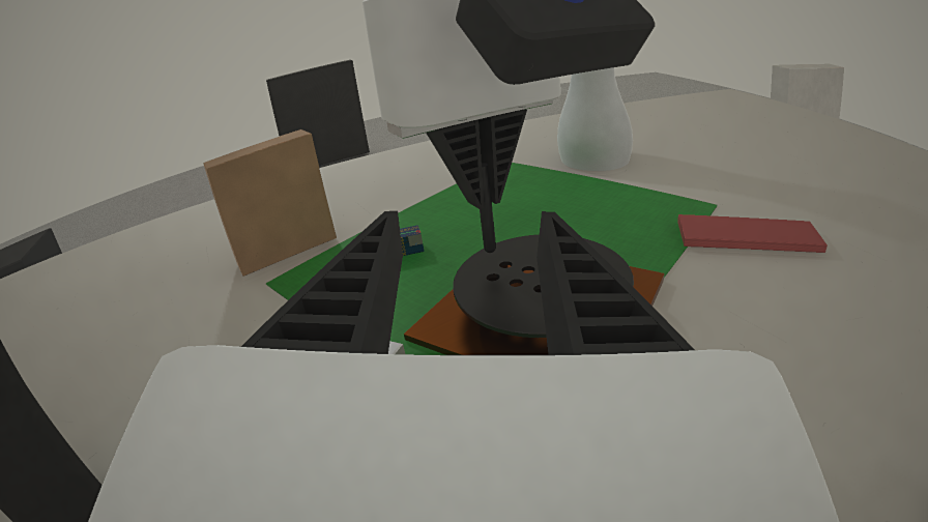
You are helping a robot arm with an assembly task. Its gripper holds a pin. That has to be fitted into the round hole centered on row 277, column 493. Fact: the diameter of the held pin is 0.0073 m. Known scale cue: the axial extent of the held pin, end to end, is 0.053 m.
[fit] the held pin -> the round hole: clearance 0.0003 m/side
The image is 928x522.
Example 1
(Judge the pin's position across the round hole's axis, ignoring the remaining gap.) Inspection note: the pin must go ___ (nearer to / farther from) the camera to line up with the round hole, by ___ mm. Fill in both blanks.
Nearer to, 13.1 mm

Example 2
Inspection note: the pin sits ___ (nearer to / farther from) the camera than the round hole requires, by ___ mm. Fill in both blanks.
Farther from, 13.1 mm
